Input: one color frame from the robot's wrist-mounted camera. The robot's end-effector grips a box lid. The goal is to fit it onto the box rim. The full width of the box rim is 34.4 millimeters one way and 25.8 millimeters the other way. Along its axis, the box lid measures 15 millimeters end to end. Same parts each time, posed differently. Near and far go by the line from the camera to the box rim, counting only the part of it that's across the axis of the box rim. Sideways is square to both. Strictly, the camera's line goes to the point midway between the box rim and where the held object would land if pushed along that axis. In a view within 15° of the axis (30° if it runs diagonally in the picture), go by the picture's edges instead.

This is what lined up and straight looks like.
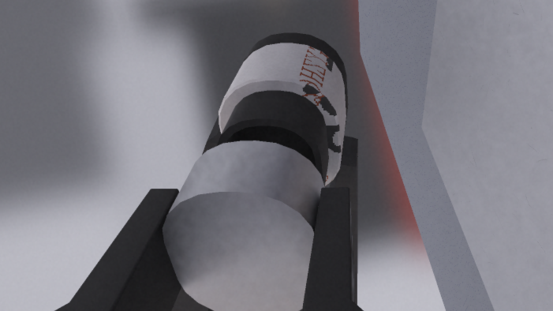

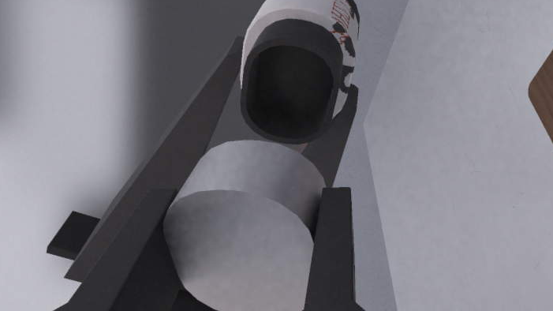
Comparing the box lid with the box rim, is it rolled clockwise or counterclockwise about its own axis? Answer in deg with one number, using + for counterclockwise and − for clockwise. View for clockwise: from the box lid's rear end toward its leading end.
14.3

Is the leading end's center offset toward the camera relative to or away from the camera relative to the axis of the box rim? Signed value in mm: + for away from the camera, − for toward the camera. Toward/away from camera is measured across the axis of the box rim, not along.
12.5
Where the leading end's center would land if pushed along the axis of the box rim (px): (287, 131)

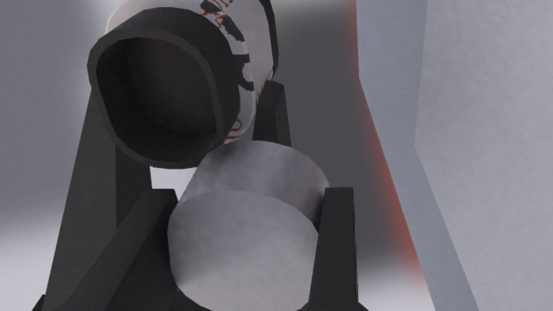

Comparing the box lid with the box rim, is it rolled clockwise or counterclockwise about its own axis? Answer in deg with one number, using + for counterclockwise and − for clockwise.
-10.1

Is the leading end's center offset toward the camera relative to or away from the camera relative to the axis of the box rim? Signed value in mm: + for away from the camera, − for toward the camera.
12.4
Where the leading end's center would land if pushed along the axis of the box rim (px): (264, 200)

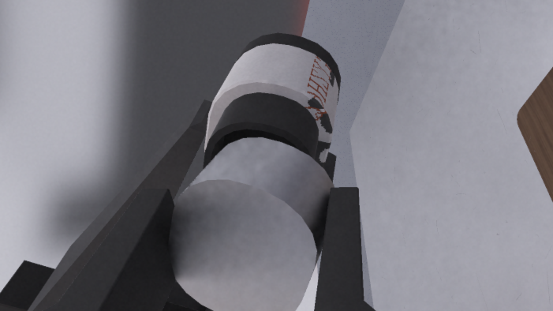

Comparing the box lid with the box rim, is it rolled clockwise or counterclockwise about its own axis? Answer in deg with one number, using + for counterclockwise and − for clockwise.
-1.5
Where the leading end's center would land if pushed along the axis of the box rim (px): (275, 183)

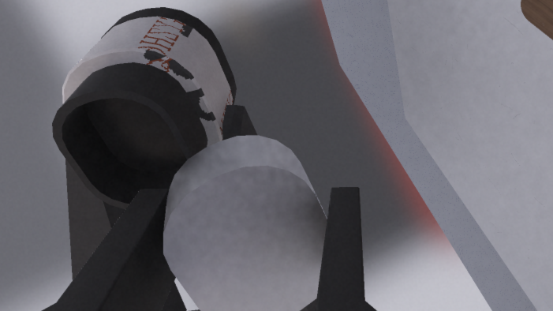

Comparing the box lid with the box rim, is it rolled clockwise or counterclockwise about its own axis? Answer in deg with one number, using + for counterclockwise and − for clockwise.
5.3

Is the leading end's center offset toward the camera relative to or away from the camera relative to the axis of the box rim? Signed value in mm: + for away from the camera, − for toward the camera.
1.0
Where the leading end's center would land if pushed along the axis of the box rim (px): (253, 186)

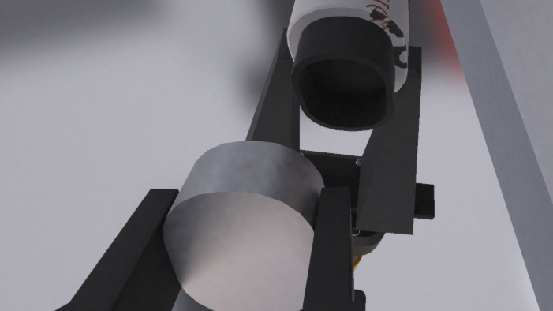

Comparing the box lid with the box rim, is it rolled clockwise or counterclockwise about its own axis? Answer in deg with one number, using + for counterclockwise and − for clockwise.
-3.4

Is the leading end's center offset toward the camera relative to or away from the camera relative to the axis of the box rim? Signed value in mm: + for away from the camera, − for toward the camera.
7.6
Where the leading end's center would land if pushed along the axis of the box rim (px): (285, 102)

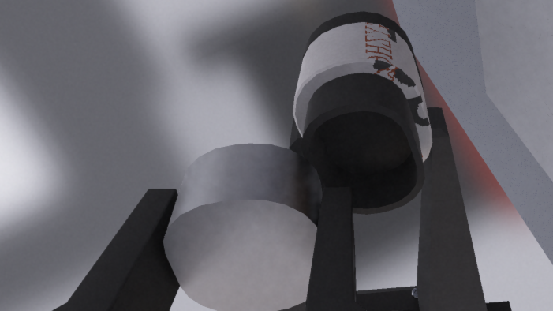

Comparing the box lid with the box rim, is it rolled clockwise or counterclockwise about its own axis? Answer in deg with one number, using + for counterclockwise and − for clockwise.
-15.9

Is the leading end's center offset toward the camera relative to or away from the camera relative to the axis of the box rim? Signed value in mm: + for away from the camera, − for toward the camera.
12.3
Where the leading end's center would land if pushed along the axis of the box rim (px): (261, 191)

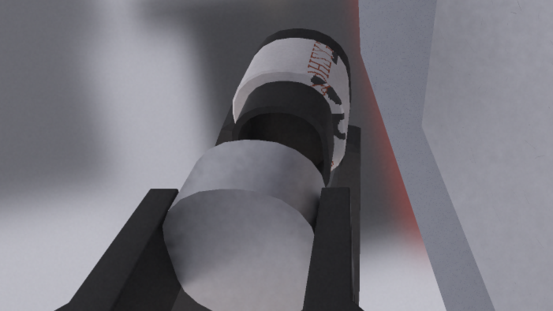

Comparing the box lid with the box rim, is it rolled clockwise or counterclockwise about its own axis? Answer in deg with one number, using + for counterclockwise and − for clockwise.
0.0

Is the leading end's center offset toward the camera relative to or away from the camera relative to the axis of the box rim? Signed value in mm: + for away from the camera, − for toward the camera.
-2.6
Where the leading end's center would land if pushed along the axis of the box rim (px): (279, 149)
